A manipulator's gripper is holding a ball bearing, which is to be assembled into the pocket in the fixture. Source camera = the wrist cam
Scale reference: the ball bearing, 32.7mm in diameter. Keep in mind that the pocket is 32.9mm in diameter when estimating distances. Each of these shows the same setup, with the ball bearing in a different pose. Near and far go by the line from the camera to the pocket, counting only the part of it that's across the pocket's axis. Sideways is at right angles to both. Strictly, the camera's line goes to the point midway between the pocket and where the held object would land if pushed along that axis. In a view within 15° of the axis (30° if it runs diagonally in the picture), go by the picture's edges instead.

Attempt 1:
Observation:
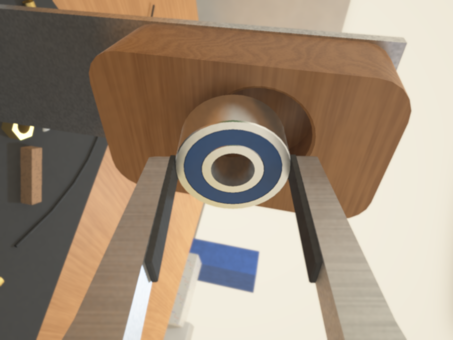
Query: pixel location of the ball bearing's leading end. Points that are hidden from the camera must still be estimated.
(232, 141)

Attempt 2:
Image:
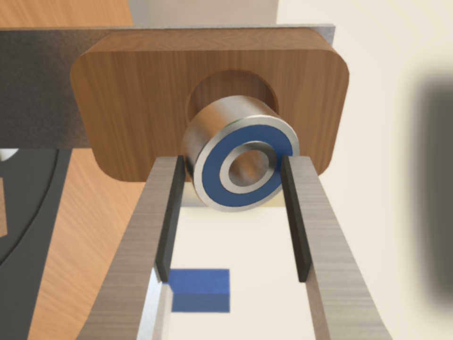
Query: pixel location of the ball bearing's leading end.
(231, 145)

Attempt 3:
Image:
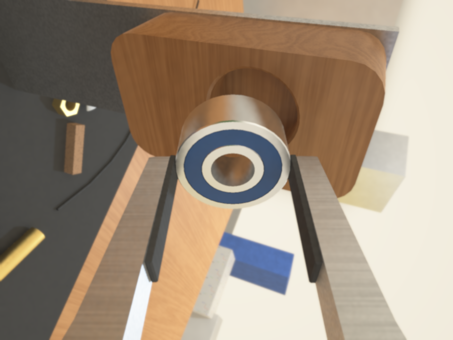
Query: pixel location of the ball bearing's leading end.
(232, 141)

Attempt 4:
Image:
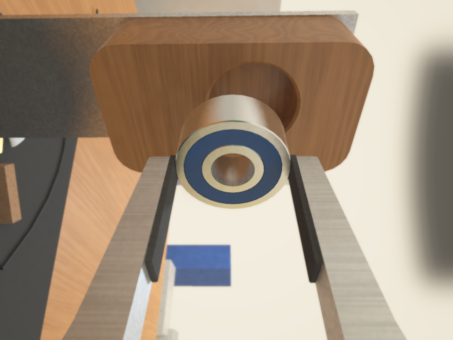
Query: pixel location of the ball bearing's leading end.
(232, 142)

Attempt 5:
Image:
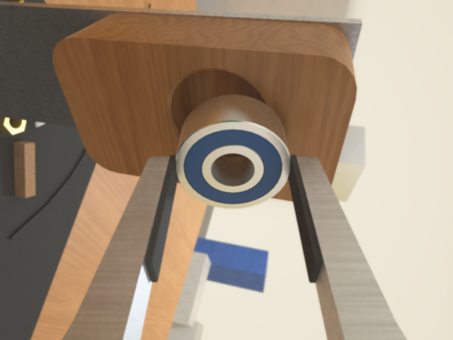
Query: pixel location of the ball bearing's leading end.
(232, 141)

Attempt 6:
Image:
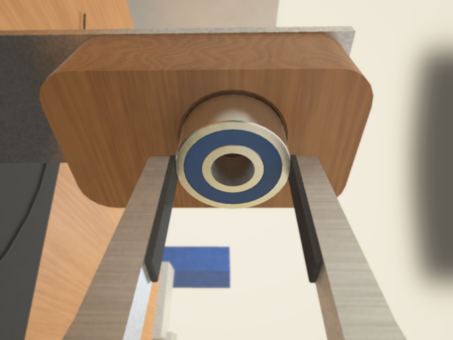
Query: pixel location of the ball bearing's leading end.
(232, 141)

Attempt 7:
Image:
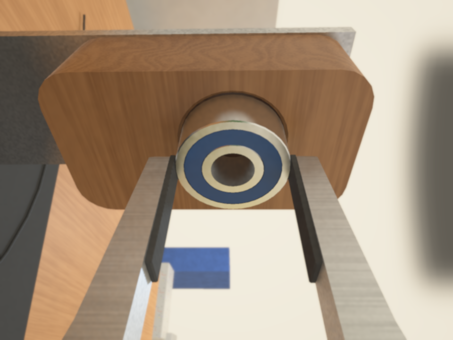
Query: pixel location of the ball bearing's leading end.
(232, 141)

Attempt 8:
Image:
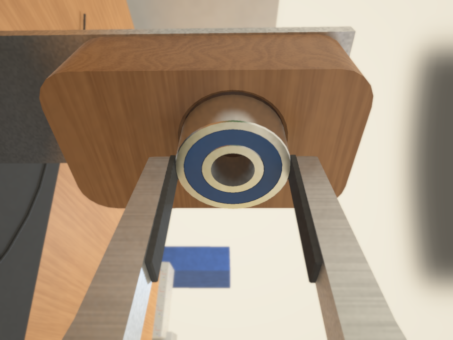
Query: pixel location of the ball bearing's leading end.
(232, 141)
